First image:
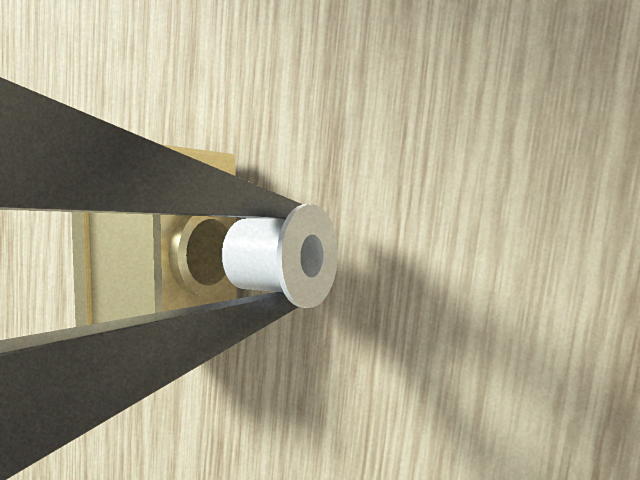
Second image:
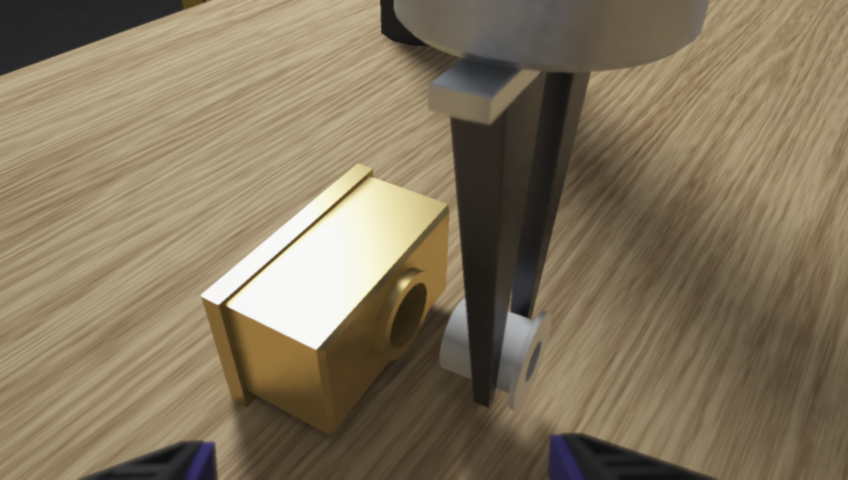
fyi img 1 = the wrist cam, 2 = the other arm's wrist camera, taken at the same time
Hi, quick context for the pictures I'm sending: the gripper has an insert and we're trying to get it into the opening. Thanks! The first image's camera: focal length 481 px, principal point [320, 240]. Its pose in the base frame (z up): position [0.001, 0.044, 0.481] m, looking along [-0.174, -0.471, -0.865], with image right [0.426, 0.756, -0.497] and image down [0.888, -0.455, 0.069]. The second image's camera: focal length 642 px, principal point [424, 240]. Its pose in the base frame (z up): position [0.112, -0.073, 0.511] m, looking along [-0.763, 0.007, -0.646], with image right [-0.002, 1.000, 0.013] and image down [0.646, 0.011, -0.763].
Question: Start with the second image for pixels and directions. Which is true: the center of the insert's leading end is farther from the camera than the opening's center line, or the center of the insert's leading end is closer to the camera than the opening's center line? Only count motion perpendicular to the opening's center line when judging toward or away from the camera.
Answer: closer

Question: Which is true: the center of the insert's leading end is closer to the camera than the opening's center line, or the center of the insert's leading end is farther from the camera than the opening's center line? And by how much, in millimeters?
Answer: closer, 0.7 mm

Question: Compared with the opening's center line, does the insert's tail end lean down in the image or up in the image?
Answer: up

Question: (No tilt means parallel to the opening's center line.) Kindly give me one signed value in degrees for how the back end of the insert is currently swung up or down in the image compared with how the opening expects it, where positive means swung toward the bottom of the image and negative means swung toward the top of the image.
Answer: -3°
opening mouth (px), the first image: [210, 252]
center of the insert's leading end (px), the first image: [246, 253]
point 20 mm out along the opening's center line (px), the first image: [252, 255]
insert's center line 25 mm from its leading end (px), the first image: [304, 255]
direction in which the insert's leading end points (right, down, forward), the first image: [-0.85, -0.01, 0.52]
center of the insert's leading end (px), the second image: [456, 332]
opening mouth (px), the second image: [409, 316]
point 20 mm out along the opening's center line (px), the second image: [458, 338]
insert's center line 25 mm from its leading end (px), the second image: [524, 358]
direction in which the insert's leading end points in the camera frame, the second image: [-0.89, -0.29, 0.37]
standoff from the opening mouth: 18.5 mm
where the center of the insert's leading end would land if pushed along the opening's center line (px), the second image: [409, 312]
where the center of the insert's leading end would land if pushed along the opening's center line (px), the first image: [208, 250]

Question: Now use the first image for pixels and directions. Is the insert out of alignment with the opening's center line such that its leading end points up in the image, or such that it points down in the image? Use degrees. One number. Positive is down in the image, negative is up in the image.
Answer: 2

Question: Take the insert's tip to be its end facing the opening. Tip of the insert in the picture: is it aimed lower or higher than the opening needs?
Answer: lower
